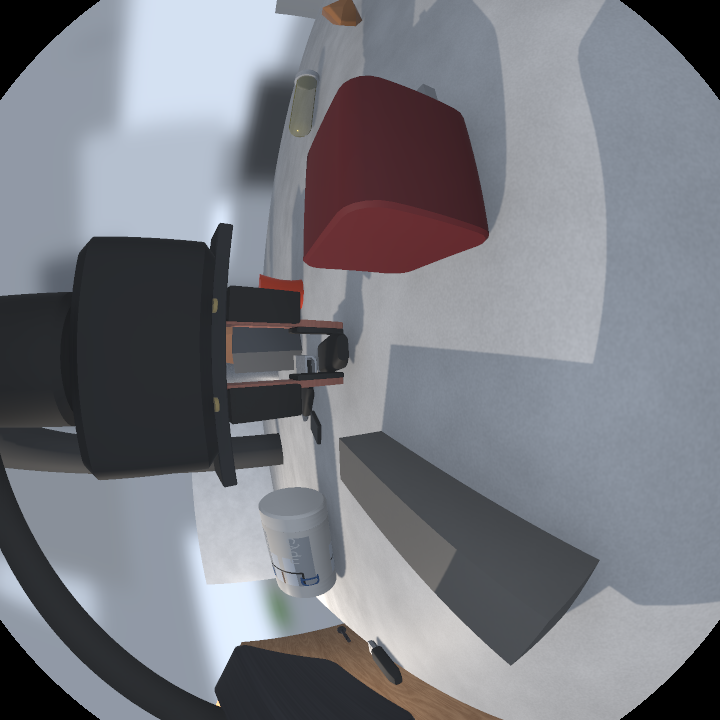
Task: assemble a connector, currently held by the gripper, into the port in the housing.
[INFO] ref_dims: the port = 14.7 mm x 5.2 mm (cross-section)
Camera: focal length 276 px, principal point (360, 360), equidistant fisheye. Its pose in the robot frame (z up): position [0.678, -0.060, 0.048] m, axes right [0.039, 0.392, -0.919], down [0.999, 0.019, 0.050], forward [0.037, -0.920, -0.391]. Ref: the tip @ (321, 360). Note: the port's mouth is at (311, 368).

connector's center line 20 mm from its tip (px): (330, 355)
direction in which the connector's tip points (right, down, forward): [-0.37, 0.14, 0.92]
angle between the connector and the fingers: 72°
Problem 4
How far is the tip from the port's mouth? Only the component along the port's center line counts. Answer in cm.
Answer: Can't tell exactly when looking along the axis: roughly 2.40 to 4.40 cm. A look from the side would help.
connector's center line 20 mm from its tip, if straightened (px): (331, 361)
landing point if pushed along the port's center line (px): (310, 359)
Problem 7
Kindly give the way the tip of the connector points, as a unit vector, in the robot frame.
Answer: [0.16, -0.99, -0.02]
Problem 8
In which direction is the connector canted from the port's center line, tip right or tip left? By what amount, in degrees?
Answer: 1° right
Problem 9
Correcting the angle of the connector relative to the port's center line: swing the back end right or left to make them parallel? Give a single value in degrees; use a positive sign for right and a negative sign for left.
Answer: 1
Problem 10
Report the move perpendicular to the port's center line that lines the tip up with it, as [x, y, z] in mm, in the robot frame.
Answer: [6.0, 0.0, -0.1]
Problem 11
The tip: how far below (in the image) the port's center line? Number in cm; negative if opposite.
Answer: -0.60
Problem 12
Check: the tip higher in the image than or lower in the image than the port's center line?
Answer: higher
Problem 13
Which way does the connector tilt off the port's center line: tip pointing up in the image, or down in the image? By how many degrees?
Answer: 9° down
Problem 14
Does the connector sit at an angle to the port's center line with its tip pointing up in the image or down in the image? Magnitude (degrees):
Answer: 9° down
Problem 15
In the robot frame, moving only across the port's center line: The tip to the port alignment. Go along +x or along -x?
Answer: +x
